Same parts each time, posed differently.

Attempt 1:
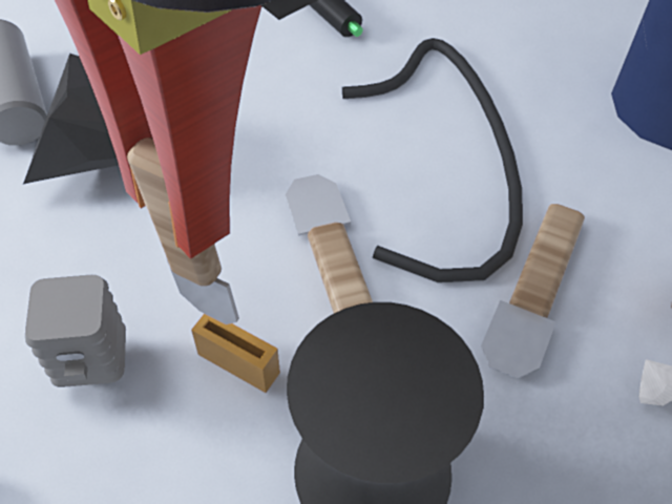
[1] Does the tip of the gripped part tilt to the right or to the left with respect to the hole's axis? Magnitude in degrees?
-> 3° right
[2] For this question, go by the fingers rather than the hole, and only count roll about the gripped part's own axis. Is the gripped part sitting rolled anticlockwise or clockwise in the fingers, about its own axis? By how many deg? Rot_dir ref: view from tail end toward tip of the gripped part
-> 18° anticlockwise
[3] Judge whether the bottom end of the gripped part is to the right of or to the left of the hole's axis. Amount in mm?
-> 6.0 mm left
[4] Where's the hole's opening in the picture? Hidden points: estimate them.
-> (234, 338)
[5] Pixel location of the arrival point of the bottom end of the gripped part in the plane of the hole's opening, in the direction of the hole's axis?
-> (219, 345)

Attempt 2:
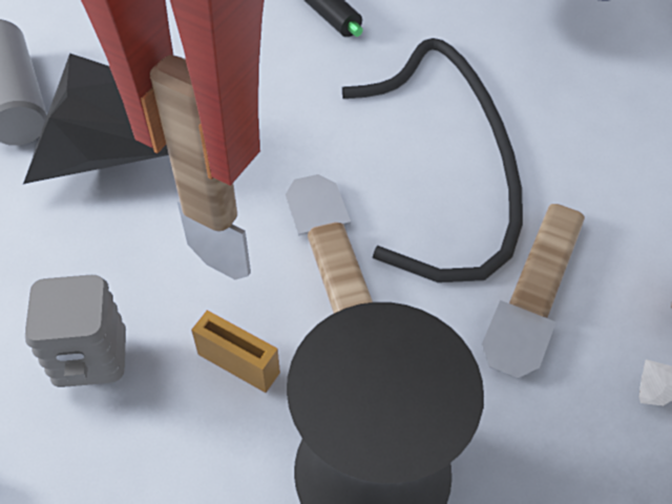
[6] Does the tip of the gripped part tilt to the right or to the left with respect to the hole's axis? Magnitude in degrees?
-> 0°
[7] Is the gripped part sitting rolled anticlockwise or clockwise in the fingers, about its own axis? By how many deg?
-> 0°
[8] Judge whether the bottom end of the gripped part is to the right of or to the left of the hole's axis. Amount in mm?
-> 0.0 mm
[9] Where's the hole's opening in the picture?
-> (234, 338)
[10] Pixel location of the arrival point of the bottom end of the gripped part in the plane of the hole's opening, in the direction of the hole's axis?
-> (234, 338)

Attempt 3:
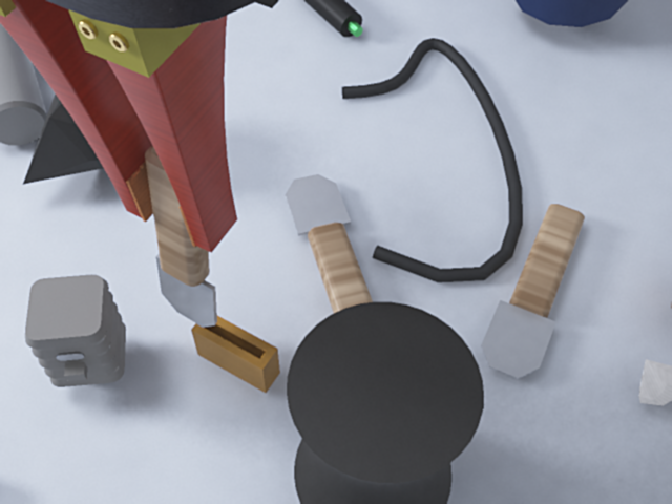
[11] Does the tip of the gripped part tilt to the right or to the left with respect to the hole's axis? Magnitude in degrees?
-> 5° left
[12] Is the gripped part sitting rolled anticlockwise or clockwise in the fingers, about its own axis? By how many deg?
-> 1° clockwise
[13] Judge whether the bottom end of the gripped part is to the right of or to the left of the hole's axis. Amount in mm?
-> 14.5 mm left
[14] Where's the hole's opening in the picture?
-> (234, 338)
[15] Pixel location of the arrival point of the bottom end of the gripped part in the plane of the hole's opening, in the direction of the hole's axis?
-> (193, 331)

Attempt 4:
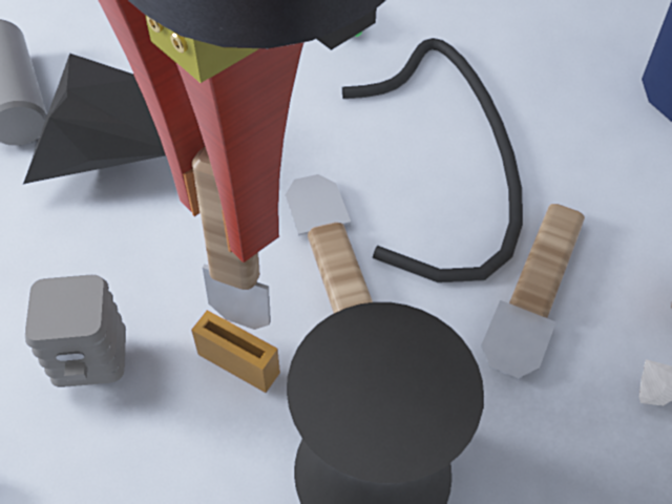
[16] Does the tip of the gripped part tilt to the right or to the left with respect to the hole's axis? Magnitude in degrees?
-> 2° left
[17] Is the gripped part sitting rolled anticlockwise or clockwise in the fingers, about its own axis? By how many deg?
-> 26° anticlockwise
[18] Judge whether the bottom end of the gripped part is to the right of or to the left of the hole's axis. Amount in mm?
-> 3.4 mm right
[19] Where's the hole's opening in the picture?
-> (234, 338)
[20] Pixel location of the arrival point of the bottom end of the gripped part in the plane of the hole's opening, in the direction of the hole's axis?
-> (242, 337)

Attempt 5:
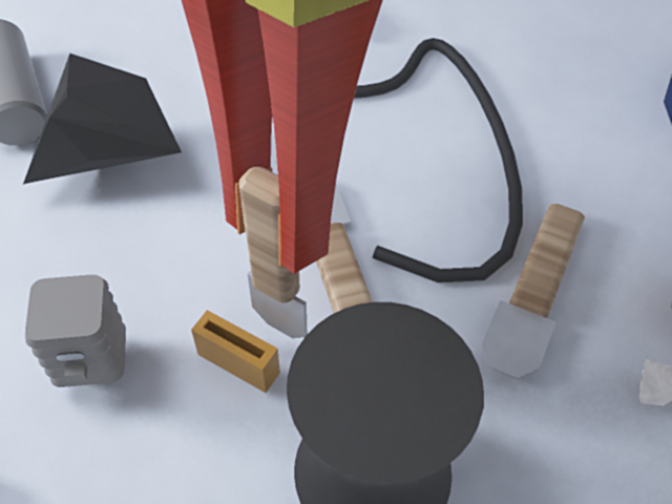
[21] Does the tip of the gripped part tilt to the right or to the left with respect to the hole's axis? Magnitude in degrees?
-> 0°
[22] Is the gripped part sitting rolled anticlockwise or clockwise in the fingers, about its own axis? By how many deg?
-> 14° anticlockwise
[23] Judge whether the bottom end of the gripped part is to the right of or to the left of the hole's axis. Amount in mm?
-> 18.2 mm right
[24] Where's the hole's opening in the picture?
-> (234, 338)
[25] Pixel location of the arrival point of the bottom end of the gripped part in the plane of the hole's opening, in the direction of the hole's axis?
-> (280, 330)
